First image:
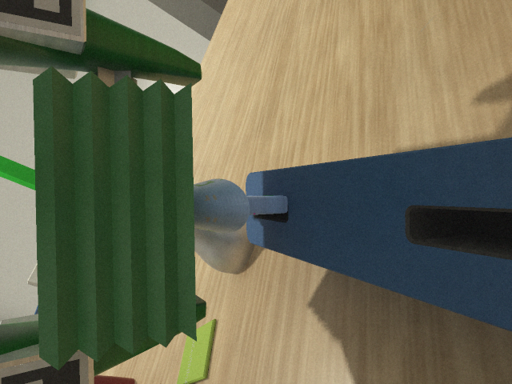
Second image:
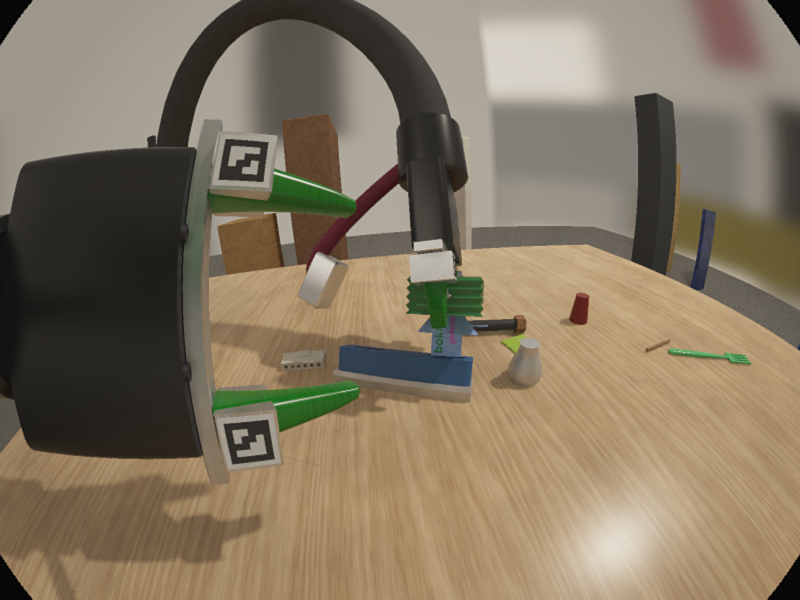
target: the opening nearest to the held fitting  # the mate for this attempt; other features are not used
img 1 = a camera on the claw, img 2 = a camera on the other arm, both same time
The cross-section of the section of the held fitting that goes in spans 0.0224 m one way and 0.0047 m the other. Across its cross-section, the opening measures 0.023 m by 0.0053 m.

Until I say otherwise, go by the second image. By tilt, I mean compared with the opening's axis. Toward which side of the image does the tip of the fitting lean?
Right
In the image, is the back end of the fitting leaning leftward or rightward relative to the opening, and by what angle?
Leftward, 1.6°
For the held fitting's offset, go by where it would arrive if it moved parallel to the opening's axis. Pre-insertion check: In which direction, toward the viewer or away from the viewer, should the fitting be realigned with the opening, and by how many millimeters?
Away from the viewer, 1.8 mm
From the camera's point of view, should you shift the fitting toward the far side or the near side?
The far side
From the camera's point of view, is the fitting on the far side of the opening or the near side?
The near side
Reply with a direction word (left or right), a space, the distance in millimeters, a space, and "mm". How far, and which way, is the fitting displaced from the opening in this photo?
left 2.0 mm
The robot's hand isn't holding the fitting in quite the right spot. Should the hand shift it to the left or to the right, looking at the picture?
It should shift it to the right.
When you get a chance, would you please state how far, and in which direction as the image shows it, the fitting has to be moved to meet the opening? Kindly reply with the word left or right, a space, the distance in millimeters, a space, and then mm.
right 2.0 mm
